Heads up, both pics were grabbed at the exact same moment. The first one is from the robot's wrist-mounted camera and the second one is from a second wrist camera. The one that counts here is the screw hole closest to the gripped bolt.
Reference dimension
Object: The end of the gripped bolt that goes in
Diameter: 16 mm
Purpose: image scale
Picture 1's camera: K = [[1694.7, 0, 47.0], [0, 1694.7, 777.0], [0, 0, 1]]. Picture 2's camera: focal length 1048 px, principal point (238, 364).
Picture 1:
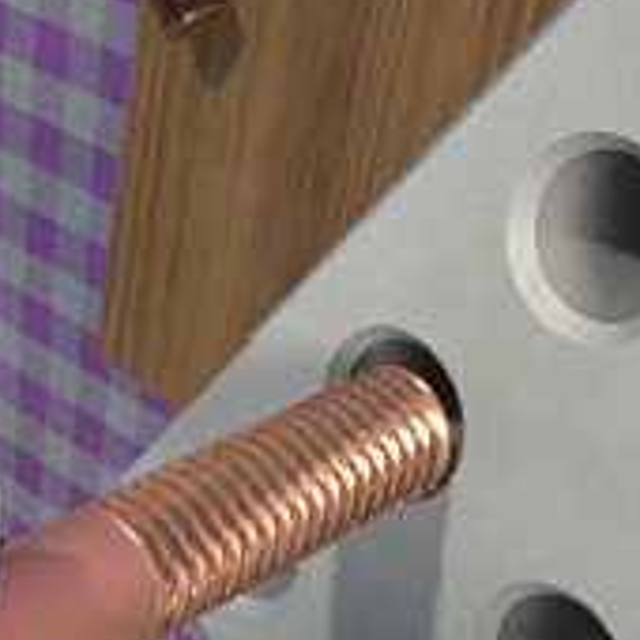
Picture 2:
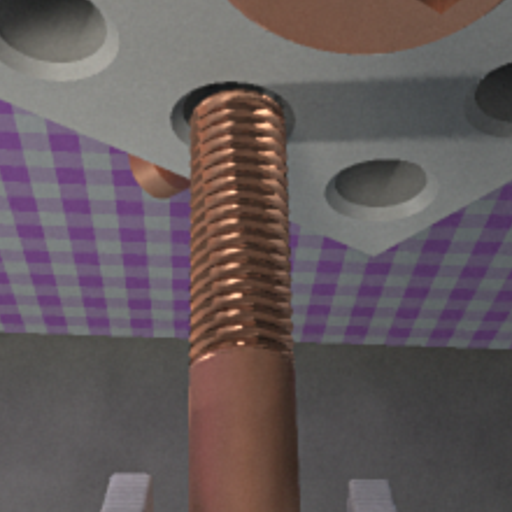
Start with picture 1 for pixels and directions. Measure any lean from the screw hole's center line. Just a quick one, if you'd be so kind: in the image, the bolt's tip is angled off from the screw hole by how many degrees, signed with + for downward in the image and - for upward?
-2°
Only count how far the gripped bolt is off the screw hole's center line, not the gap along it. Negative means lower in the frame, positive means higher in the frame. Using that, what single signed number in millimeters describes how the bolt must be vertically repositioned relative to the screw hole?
+1.7 mm
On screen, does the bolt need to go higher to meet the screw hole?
Yes
